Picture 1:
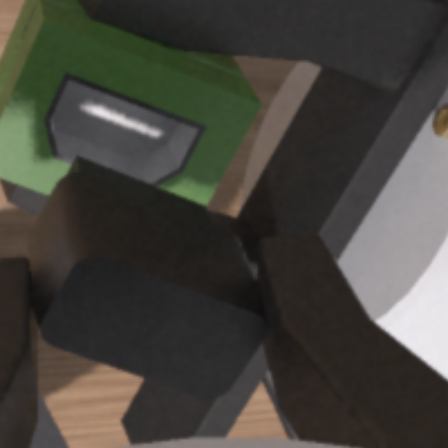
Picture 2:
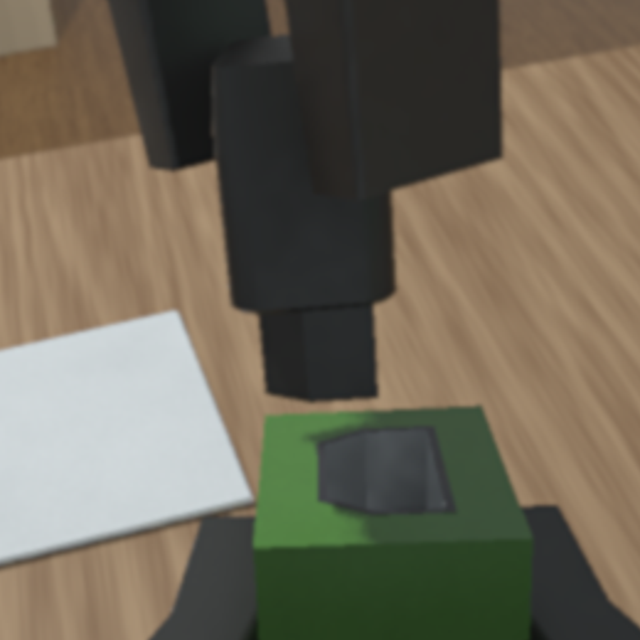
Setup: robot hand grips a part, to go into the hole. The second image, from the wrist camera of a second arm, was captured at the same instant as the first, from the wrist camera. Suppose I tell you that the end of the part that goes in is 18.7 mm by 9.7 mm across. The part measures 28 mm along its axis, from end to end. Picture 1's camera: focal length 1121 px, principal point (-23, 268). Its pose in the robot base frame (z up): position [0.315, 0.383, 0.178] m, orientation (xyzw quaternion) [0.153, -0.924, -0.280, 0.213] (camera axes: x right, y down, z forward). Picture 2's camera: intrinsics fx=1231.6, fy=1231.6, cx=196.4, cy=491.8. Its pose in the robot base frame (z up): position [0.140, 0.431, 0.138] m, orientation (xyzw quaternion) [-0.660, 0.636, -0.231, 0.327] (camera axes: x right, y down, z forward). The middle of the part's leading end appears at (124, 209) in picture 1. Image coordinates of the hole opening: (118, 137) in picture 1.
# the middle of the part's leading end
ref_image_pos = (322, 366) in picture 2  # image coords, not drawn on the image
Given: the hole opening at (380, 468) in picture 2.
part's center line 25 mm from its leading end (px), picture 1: (150, 317)
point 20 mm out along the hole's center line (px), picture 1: (136, 202)
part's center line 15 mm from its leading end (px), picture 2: (310, 200)
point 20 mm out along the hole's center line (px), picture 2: (376, 260)
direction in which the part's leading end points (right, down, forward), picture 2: [0.11, 0.90, 0.41]
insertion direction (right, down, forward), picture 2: [0.08, 0.91, 0.40]
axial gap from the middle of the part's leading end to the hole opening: 11.0 mm
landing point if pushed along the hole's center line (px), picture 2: (326, 478)
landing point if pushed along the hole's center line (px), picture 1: (115, 174)

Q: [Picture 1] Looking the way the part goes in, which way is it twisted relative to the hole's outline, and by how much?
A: Clockwise, 2°

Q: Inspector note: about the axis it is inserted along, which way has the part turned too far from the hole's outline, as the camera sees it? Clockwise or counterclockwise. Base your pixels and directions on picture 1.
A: clockwise

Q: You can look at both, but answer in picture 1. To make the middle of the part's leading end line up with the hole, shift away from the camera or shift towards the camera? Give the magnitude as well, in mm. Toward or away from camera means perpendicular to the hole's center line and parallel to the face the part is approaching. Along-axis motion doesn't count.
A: towards, 5.3 mm

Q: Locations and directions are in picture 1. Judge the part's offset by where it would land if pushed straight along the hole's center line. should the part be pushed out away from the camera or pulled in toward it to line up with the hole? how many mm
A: pulled in toward the camera, 5.3 mm

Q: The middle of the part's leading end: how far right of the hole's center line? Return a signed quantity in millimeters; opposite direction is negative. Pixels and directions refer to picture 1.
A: -1.6

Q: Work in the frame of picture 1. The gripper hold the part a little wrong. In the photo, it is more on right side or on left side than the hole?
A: Left side

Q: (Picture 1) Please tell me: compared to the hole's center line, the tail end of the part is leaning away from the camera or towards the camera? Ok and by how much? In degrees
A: away, 2 degrees
